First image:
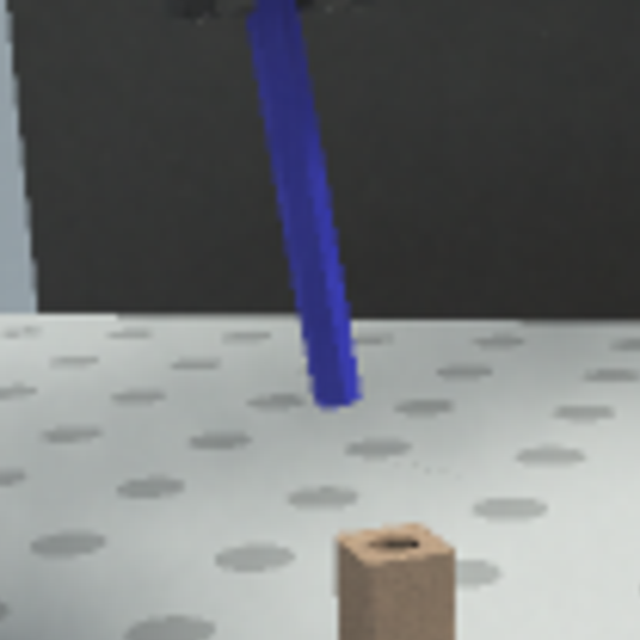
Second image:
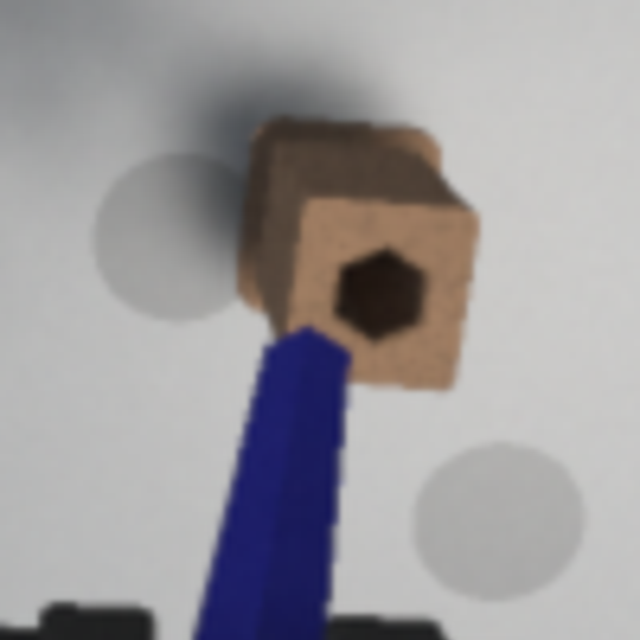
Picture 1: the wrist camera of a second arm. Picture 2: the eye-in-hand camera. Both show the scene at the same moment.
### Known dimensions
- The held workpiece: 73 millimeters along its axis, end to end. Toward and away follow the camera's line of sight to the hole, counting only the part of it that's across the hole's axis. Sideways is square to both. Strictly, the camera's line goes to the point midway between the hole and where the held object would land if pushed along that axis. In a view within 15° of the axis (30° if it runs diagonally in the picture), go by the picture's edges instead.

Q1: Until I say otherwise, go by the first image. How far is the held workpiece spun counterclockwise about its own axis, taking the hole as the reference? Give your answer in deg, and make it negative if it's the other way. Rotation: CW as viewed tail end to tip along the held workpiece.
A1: 4

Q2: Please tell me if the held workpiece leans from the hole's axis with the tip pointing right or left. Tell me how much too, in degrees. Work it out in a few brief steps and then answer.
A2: Tip at (338, 401)
50 mm back along its center line: (281, 72)
If it were straight, that would be at (326, 65)
The difference has a component of 44.4 px left
At about 6.91 px/mm, that's 44.4 / 6.91 = 6.4 mm
Its tail end leans asin(6.4 / 50) = 7° that way, so its tip points right
Answer: 7 deg right

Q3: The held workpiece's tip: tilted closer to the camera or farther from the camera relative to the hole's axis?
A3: farther

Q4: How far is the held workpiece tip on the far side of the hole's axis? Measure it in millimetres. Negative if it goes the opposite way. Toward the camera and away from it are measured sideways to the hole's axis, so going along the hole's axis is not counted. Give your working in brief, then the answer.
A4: The first image: tip at (338, 401), hole at (393, 542)
The second image: tip at (306, 371), hole at (380, 295)
Let g be the gap along the axis, d the offset away from the first image's camera, and s the offset to the right in the first image
s ≈ -8.2 mm
In the first image it looks 22.2 mm out along the axis: 0.95 g + 0.32 d = 22.2
In the second image it looks -7.7 mm across the axis (right is positive): 0.82 d + 0.57 s = -7.7
Solving: g = 24.6 mm, d = -3.7 mm
Answer: -3.7
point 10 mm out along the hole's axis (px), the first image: (392, 483)
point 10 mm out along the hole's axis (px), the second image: (396, 324)
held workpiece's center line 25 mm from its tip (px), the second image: (289, 475)
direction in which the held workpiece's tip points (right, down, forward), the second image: [0.25, -0.28, 0.93]
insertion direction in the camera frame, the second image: [0.11, -0.28, 0.95]
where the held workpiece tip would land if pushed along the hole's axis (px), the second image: (278, 295)
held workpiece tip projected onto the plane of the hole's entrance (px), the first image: (343, 551)
